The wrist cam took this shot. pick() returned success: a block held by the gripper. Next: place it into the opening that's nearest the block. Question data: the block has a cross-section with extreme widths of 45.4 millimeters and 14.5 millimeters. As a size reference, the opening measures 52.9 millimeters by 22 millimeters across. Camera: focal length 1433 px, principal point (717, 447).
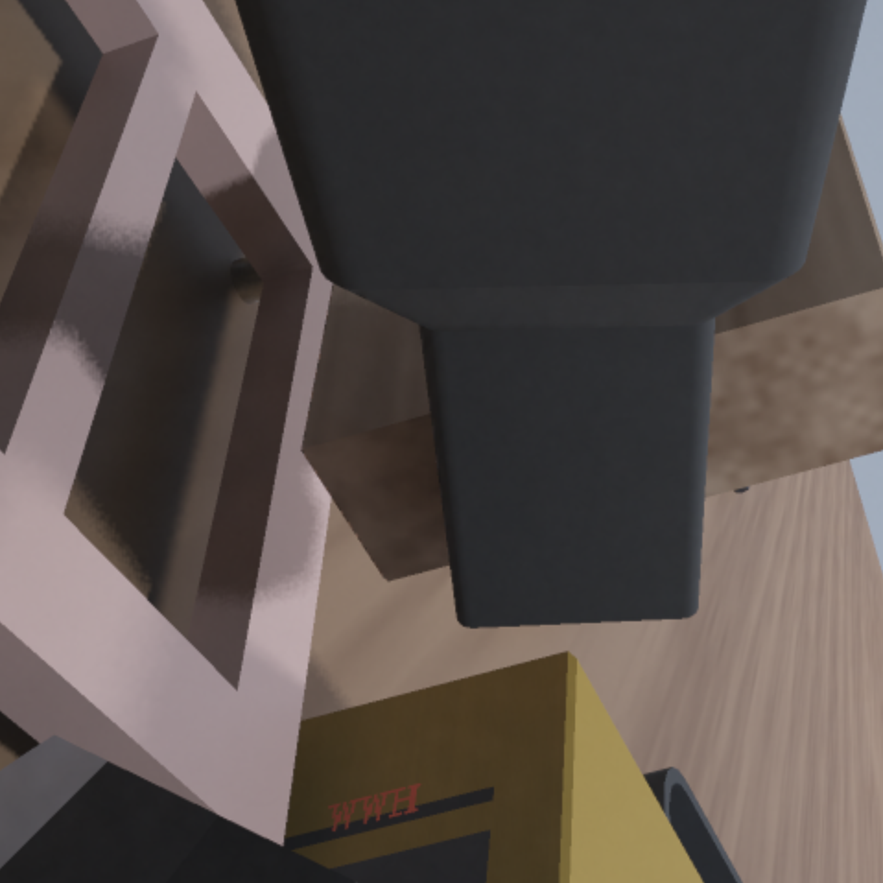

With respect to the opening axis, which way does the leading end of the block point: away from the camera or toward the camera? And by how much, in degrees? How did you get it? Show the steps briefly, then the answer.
If it were straight, the block would be seen about 70° from end-on
It's seen about 72° from end-on
Its rear end leans 72 - 70 = 2° away from the camera, so its leading end points toward the camera
Answer: Toward, 2 deg

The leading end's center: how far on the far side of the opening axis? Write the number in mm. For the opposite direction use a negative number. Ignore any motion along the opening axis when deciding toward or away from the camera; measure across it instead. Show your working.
Leading end at (370, 335), opening at (214, 364)
Gap along the axis ≈ 12.7 mm
Pushed straight in, it lands at (236, 376)
Its miss has a component of 16.7 px away from the camera
Scale that way ≈ 5.32 px/mm
Offset = 16.7 / 5.32 = 3.1 mm
Answer: +3.1

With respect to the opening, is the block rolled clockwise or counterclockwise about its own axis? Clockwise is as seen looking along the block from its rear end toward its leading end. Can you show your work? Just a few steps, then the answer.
Across its leading end, its midline runs from (333, 268) to (405, 397)
Matched to the opening, that would run from (332, 272) to (405, 393)
So it's rolled about 4° clockwise
Answer: Clockwise

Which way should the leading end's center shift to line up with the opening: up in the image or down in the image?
Up

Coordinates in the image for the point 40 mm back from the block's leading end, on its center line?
(821, 206)

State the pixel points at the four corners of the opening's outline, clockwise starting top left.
(196, 90), (313, 266), (237, 691), (63, 514)

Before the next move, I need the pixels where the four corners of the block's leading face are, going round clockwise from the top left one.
(359, 132), (421, 255), (384, 582), (298, 450)

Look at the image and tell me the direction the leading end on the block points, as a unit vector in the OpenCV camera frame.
[-0.96, 0.26, 0.11]

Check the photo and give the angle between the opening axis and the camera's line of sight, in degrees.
64 deg

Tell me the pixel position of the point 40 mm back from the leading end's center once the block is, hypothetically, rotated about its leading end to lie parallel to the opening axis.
(819, 199)
